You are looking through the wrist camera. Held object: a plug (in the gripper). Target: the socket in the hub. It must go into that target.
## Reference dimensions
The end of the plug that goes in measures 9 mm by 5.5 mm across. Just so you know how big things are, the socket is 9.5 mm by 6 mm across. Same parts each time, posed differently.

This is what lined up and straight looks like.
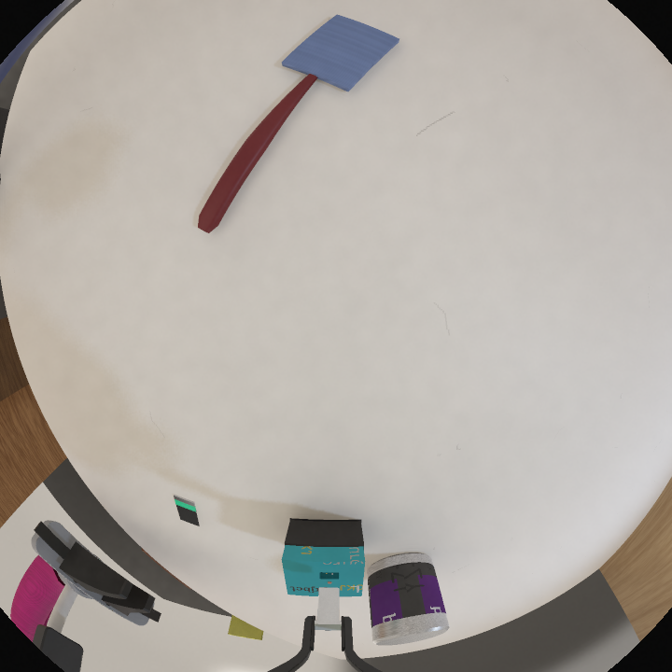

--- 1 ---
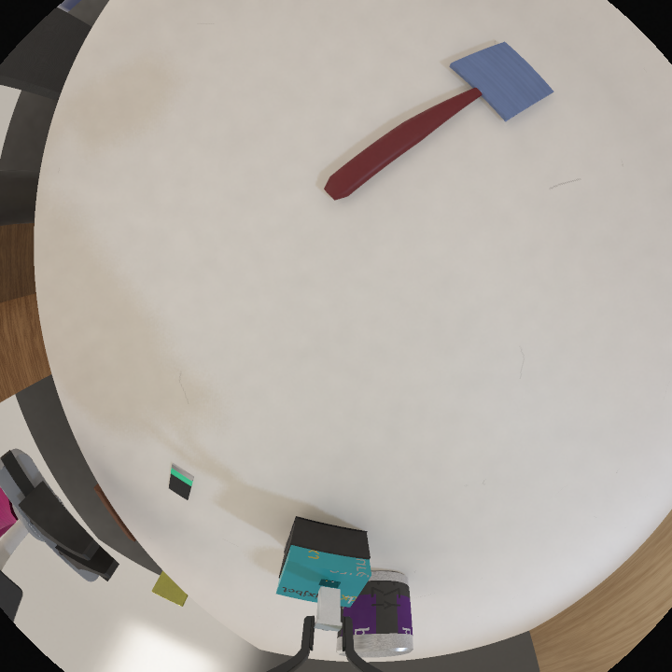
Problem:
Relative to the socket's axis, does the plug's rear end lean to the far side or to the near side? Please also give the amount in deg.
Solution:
0°

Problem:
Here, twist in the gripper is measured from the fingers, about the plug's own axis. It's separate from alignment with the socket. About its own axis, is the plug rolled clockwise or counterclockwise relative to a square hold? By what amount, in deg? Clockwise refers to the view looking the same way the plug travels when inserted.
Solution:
16° clockwise

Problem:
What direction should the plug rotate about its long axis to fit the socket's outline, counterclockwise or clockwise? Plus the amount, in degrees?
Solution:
0°

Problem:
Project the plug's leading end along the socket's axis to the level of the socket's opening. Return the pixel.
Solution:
(329, 583)

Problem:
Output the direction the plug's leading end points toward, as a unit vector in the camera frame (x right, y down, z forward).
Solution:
[0.00, -0.01, 1.00]

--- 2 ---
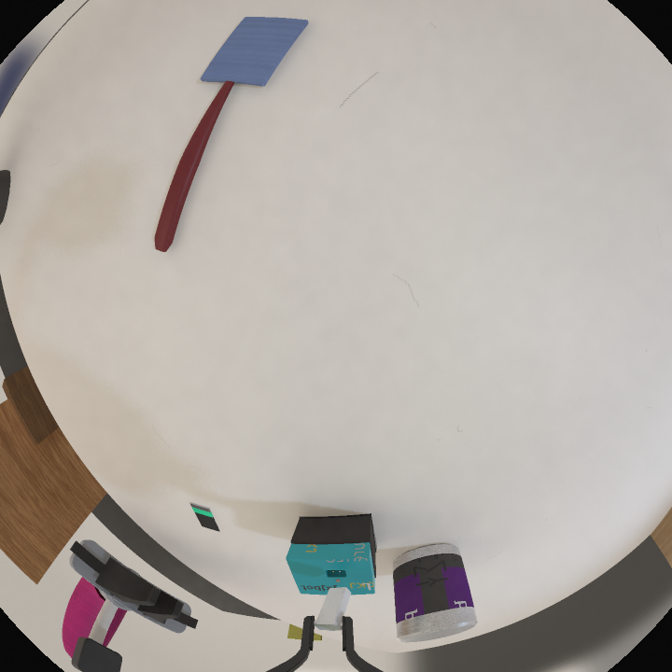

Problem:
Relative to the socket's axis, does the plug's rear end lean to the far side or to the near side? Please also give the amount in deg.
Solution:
3° to the far side

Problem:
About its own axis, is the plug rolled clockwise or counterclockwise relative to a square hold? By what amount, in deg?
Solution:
29° counterclockwise

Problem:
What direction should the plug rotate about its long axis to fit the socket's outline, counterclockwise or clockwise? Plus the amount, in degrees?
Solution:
20° clockwise

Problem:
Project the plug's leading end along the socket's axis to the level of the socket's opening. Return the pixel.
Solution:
(342, 577)

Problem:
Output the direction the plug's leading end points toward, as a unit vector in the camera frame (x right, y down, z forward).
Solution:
[0.25, -0.06, 0.97]

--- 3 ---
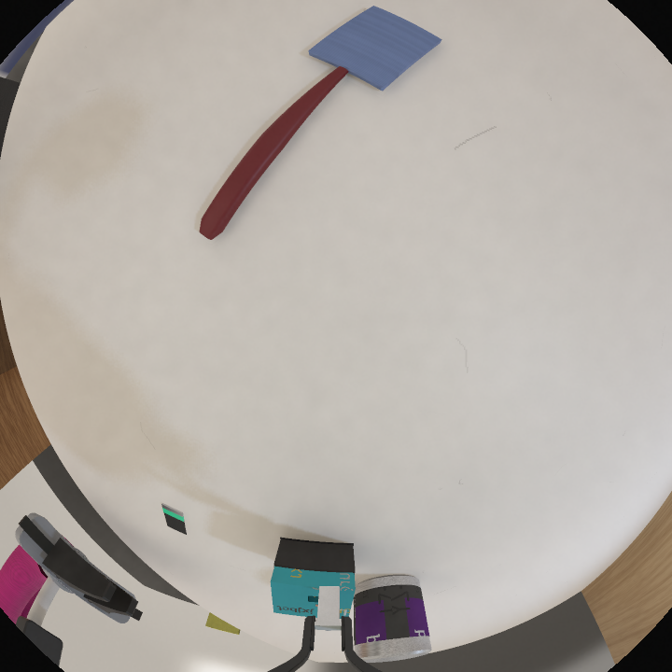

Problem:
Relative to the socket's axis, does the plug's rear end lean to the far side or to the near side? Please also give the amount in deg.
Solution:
7° to the far side

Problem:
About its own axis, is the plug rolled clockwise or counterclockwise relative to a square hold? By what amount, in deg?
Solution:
0°

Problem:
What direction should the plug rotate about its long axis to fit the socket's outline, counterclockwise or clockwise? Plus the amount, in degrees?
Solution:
4° clockwise

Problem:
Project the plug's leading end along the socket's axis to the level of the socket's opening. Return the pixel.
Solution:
(329, 587)

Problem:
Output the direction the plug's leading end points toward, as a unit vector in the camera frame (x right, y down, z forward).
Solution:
[0.01, -0.12, 0.99]
